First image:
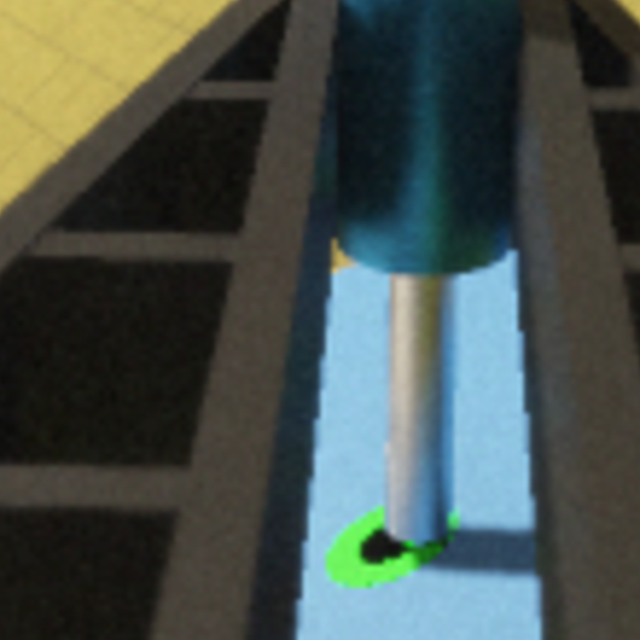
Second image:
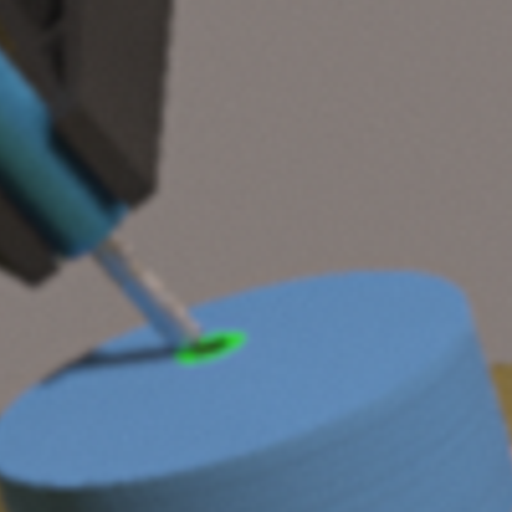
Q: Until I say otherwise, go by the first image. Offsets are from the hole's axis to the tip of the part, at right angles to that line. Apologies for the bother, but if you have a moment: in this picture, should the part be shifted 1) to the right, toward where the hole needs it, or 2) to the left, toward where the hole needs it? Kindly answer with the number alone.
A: 2

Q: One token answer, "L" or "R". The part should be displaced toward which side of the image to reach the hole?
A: L

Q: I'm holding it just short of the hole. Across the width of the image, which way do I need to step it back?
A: To the left.

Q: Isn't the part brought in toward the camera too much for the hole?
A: Yes

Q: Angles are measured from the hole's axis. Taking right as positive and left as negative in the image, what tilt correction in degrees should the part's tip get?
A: 21°

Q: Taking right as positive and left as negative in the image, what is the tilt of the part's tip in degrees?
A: -21°

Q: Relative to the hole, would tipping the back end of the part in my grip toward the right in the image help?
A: No
